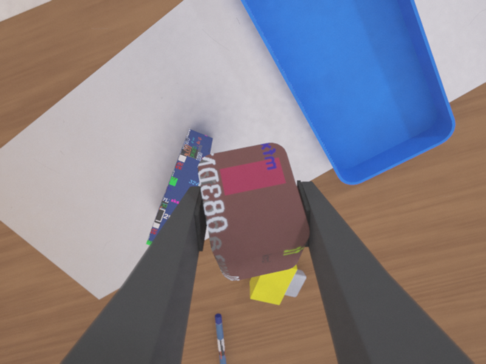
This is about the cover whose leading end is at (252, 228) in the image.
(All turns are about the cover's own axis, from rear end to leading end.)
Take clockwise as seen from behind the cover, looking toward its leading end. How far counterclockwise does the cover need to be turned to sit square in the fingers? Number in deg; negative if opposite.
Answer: -10
